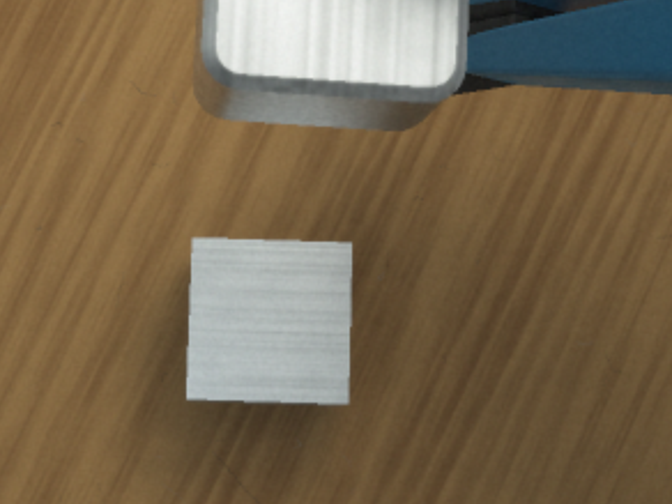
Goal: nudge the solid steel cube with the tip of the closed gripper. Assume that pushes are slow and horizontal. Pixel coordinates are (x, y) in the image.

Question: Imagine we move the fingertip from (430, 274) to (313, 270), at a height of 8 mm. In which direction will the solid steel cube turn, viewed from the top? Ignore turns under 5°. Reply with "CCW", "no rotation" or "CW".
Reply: CCW
